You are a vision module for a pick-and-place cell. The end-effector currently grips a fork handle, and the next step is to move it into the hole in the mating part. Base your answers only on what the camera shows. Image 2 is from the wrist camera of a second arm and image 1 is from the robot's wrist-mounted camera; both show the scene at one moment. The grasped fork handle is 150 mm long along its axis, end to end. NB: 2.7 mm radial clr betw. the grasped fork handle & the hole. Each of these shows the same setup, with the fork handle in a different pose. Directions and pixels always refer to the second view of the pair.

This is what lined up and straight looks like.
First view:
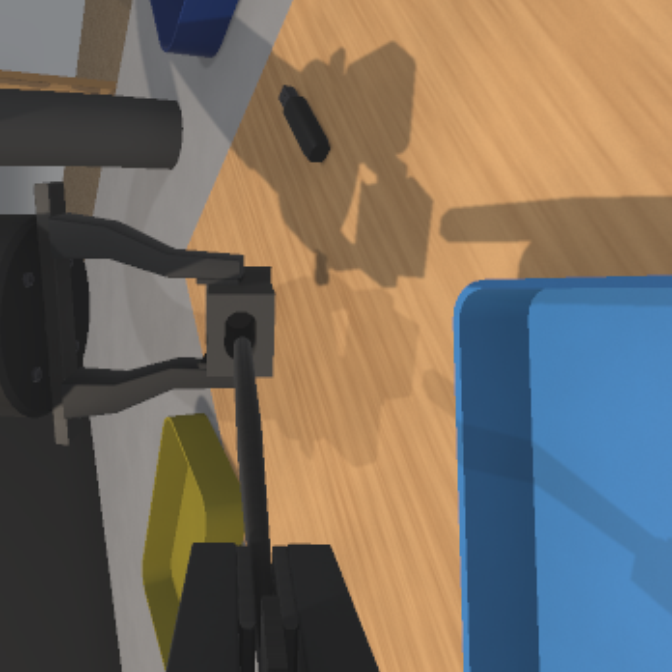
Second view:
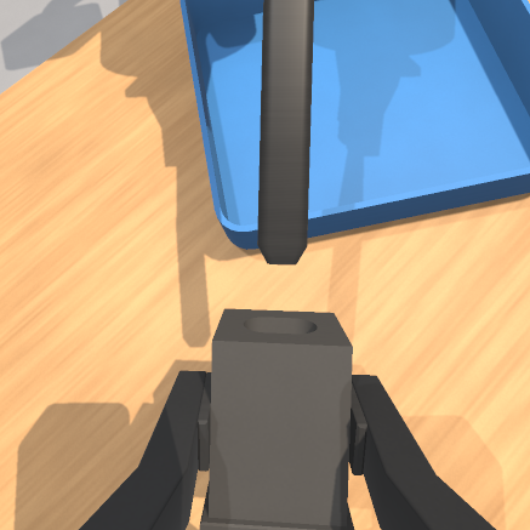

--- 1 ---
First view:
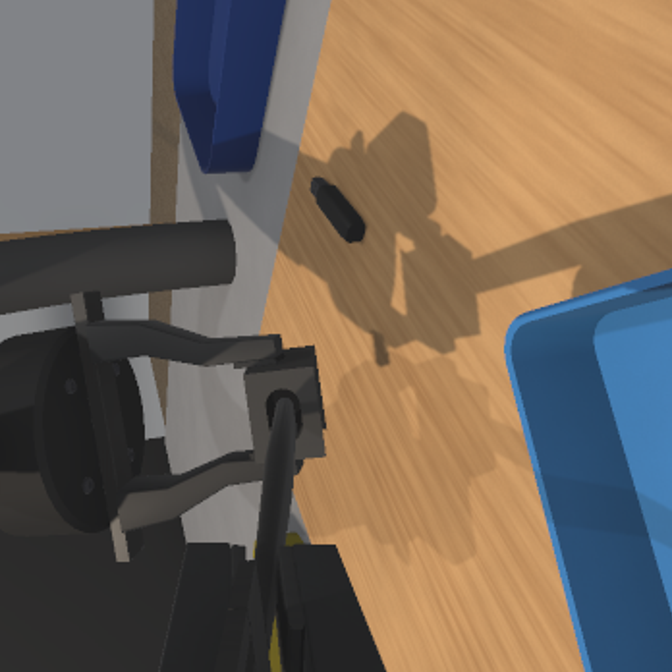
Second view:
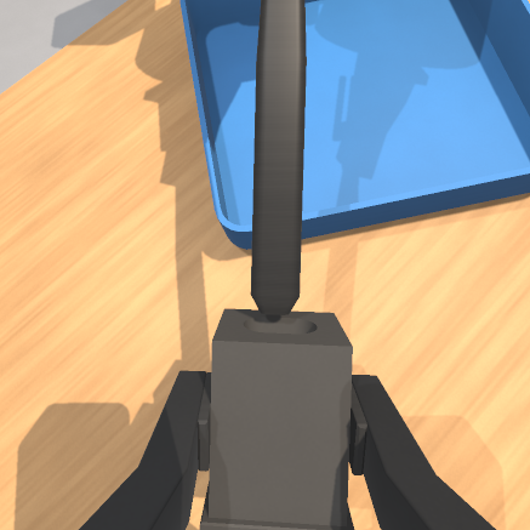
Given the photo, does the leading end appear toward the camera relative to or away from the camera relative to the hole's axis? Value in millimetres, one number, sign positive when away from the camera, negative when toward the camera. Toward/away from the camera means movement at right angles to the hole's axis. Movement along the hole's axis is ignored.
0.9
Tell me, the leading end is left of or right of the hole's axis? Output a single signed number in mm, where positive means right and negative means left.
-1.3
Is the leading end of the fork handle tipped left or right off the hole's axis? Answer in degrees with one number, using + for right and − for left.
0.0
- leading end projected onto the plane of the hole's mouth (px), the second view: [274, 323]
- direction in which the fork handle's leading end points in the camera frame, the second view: [-0.02, 1.00, 0.04]
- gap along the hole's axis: 2.4 mm

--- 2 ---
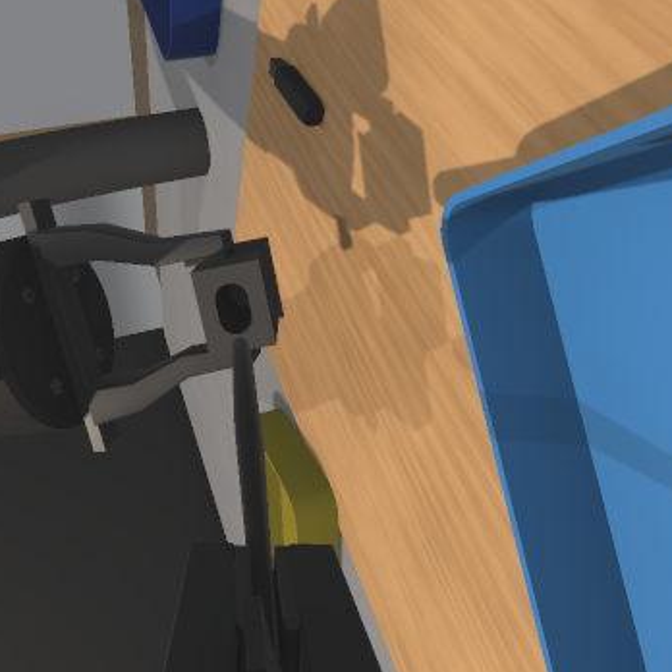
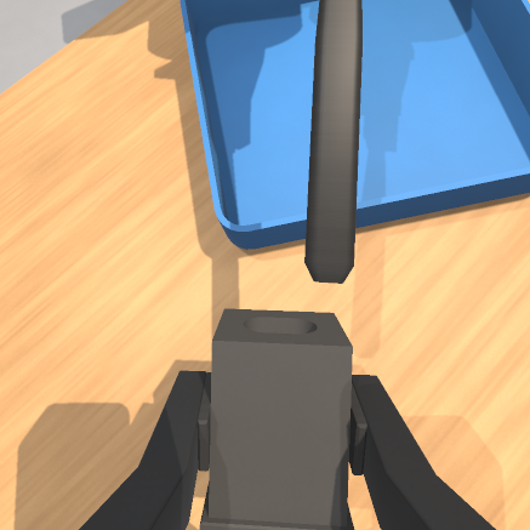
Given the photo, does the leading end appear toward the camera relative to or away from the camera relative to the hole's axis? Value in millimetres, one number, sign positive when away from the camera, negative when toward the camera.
2.3
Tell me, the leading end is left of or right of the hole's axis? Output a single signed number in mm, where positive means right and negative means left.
10.4
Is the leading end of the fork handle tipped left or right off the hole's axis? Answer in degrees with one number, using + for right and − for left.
-1.1
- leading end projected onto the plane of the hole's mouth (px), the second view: [326, 325]
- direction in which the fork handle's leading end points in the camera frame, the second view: [-0.06, 1.00, -0.07]
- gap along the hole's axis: 9.7 mm
